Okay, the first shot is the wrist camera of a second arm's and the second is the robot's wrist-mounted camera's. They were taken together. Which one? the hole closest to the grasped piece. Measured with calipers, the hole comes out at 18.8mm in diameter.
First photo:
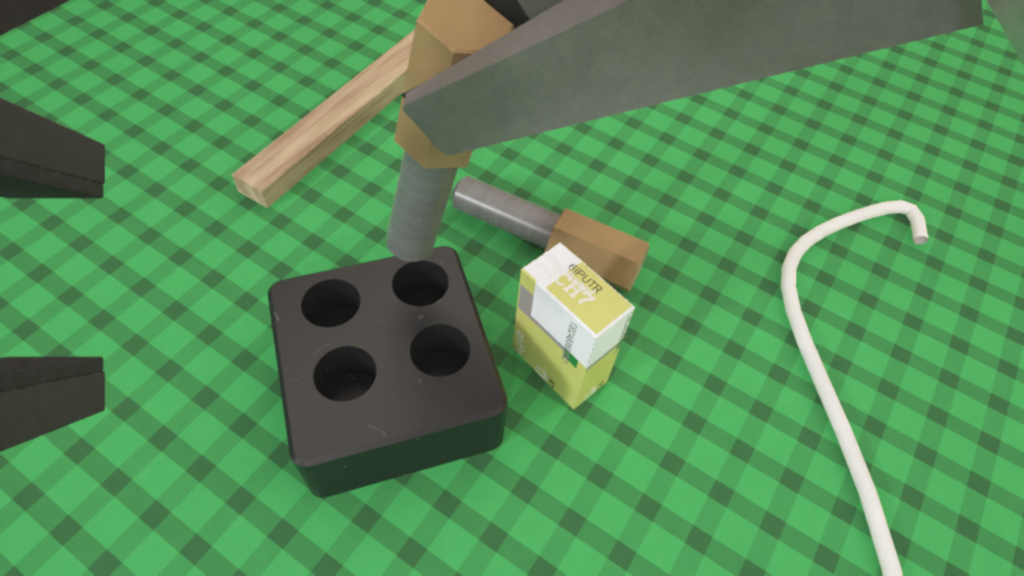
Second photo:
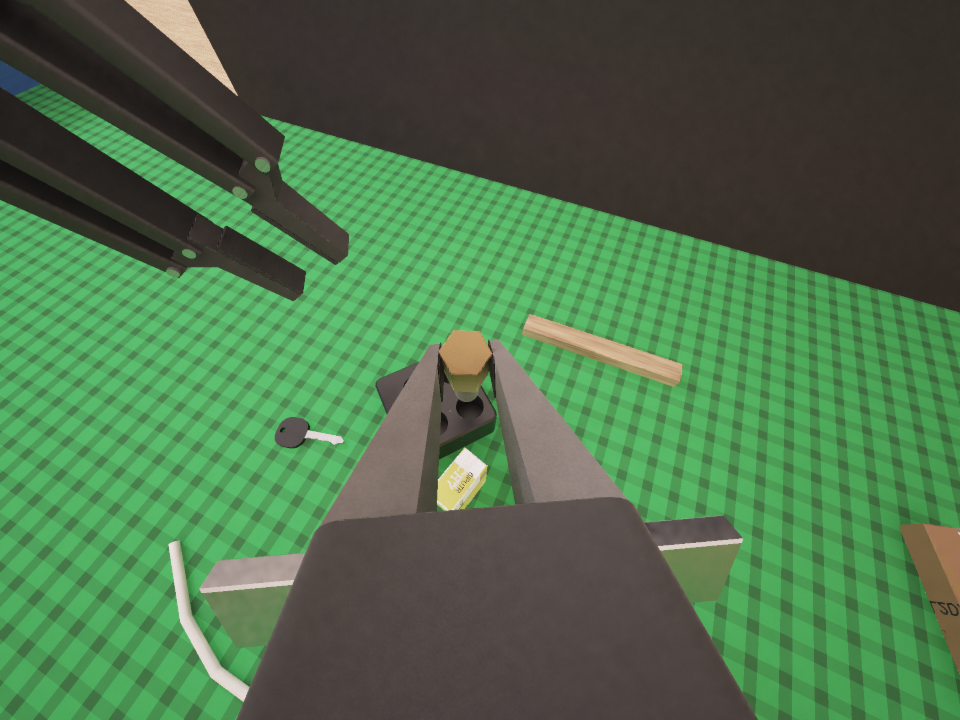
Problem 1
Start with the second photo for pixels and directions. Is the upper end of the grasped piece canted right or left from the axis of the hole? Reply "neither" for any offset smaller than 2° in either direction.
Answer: neither

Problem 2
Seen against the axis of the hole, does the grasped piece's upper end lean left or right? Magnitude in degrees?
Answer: Right, 0.5°

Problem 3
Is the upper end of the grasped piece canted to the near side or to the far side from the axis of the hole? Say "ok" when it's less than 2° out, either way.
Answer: Near side

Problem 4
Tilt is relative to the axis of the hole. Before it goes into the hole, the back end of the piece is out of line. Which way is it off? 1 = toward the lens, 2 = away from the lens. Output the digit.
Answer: 1

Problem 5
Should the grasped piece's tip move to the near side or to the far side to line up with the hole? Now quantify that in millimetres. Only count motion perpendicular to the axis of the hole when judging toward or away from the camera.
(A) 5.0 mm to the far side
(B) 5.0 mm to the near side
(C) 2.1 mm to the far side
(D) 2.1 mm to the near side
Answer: D

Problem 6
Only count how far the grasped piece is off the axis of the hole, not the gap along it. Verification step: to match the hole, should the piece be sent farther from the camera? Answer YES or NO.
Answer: NO
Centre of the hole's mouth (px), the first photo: [420, 282]
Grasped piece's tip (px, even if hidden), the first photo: [408, 245]
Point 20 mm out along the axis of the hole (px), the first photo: [416, 245]
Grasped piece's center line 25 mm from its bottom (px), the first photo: [422, 192]
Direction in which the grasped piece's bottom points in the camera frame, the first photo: [-0.28, 0.54, 0.79]
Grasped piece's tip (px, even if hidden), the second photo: [466, 390]
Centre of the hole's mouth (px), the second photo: [469, 406]
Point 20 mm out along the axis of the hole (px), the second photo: [469, 394]
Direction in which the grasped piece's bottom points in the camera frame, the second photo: [-0.03, 0.28, 0.96]
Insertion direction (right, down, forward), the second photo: [-0.01, 0.49, 0.87]
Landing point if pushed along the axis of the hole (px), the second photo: [467, 403]
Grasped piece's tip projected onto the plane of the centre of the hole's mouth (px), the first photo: [413, 285]

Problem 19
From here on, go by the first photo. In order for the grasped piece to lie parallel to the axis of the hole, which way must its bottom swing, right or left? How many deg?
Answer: Right, 12.5°

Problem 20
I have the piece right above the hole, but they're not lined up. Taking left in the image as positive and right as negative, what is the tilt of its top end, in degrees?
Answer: -12.5°
